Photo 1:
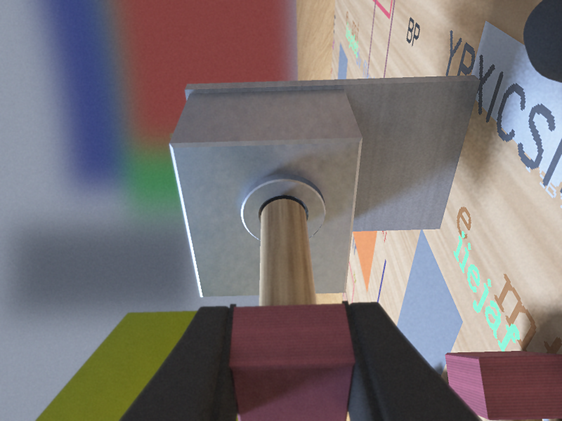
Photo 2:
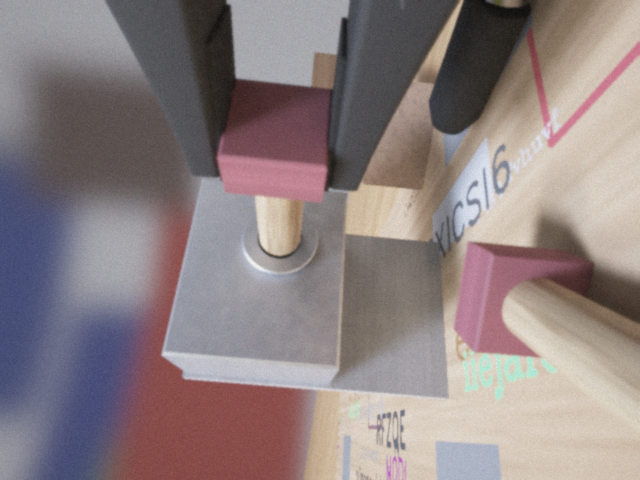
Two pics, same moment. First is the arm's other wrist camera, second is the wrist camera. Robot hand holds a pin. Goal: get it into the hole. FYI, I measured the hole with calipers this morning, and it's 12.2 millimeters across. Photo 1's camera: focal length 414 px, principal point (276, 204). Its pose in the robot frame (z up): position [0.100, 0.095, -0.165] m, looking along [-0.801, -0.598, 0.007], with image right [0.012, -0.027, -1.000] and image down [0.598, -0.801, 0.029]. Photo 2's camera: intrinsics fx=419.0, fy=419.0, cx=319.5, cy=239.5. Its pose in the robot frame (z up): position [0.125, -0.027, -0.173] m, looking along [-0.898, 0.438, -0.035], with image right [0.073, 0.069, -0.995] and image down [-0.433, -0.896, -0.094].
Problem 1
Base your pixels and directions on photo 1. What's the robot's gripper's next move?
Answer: It's lined up and straight, so push it straight in.
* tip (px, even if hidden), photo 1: (283, 215)
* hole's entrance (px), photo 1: (283, 215)
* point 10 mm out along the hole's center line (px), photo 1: (284, 240)
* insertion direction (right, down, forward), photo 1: [-0.01, -0.60, 0.80]
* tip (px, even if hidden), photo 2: (280, 237)
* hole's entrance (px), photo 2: (280, 238)
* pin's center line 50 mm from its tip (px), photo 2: (278, 121)
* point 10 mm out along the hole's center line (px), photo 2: (279, 222)
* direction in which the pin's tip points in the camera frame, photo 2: [-0.08, 0.44, 0.90]
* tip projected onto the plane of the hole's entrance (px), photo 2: (280, 238)
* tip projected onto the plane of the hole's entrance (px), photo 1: (283, 215)
